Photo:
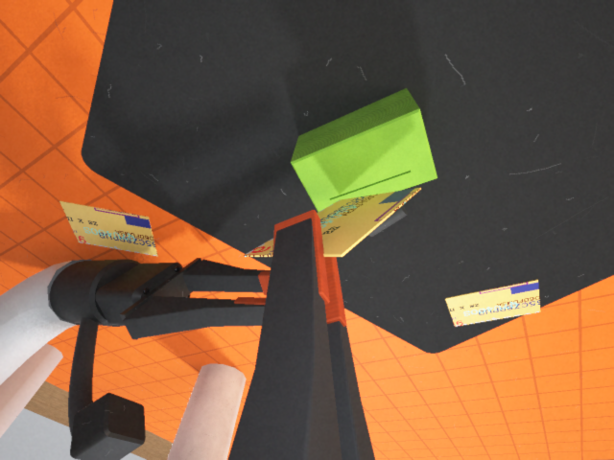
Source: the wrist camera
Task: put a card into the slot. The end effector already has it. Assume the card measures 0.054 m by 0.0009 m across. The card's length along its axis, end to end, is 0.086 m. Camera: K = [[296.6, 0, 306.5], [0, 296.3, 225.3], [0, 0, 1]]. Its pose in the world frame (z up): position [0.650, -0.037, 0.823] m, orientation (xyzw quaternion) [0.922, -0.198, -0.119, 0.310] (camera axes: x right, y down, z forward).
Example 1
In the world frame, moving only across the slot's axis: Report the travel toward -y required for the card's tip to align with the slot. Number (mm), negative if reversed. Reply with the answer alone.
0.0

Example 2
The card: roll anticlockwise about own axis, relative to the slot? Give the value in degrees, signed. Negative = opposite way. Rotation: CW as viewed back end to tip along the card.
-1

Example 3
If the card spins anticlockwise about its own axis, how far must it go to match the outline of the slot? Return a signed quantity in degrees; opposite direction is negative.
1

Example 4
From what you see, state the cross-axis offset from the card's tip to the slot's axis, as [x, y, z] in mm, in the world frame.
[-4.4, 0.0, 0.0]

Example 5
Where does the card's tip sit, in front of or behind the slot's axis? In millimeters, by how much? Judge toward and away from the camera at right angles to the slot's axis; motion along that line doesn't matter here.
0.9 mm in front

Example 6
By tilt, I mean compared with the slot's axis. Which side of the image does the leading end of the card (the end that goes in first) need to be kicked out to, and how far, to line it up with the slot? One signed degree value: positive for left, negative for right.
27°

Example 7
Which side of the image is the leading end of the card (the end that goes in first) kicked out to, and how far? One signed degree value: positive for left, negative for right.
-27°

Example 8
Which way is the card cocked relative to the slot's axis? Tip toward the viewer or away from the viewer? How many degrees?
19° away

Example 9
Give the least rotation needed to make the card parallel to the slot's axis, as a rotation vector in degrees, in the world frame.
[23, 23, 0]

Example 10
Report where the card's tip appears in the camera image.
[376, 194]

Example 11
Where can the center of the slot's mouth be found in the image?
[368, 186]

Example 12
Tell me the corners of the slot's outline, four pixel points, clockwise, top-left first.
[330, 198], [408, 170], [409, 172], [331, 199]

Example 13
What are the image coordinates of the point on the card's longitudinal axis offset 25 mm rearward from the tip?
[357, 207]

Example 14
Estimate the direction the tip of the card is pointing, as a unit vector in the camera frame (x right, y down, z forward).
[0.59, -0.36, 0.72]

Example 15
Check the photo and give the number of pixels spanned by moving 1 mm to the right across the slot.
1.6

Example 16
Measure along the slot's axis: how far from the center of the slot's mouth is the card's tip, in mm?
13.5 mm

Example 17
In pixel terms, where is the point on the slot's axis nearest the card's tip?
[369, 197]
